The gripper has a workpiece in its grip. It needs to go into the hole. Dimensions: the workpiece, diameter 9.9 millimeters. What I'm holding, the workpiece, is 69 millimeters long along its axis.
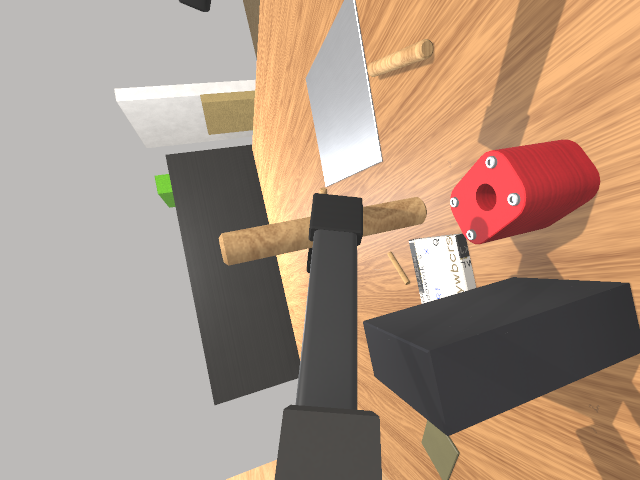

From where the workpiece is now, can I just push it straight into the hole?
Yes. It's lined up and straight, so slide it straight in.
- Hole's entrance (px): (485, 197)
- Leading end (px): (420, 210)
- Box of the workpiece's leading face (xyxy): [414, 199, 426, 220]
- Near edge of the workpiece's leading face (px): (426, 208)
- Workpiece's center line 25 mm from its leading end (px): (356, 223)
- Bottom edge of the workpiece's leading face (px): (422, 220)
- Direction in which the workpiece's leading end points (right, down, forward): [0.94, -0.20, 0.28]
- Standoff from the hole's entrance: 28.7 mm
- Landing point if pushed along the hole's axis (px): (485, 197)
